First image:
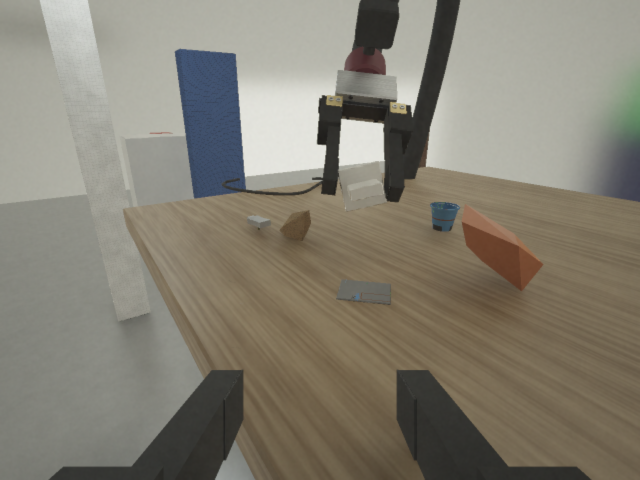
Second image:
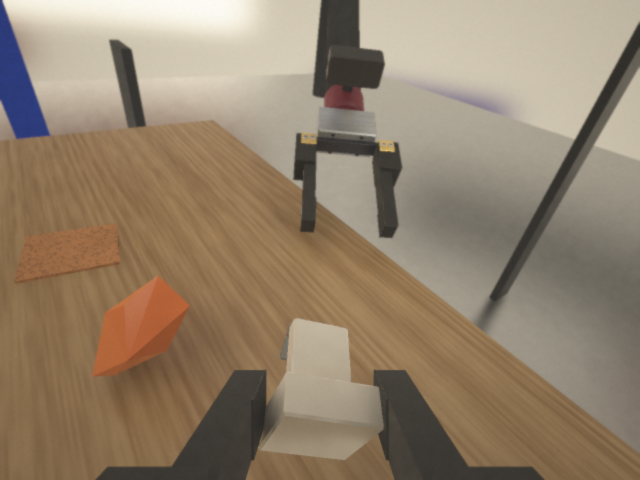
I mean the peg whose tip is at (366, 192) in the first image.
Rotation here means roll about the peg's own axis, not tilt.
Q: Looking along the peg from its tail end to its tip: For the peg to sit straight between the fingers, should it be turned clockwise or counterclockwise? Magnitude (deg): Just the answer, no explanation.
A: counterclockwise, 20°
